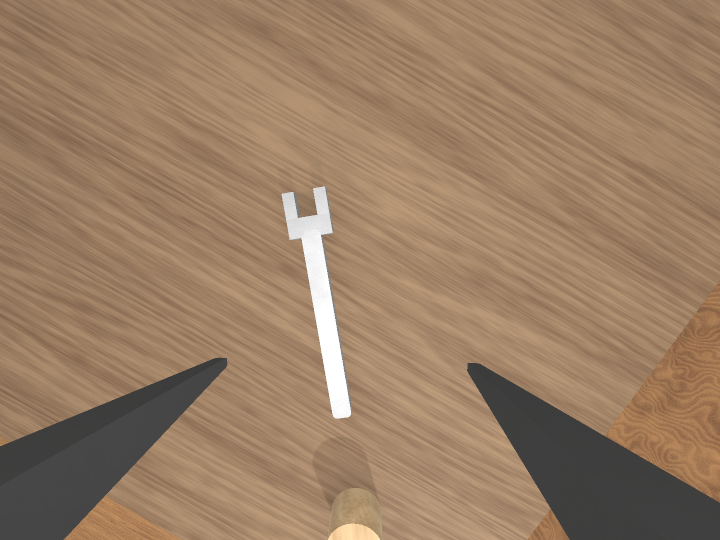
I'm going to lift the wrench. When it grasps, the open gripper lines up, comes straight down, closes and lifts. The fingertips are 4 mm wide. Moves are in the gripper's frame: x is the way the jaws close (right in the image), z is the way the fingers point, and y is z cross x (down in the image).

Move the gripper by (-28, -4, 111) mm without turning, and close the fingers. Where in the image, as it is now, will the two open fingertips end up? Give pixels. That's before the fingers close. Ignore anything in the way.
(263, 299) and (383, 300)

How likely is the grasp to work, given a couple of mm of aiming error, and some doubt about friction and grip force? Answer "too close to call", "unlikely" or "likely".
too close to call
